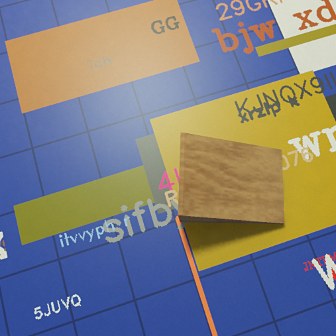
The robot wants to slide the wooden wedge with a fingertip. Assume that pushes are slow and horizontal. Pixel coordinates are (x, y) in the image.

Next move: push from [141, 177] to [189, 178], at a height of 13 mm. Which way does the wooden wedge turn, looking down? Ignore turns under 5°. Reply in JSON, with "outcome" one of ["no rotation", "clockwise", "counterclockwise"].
{"outcome": "no rotation"}
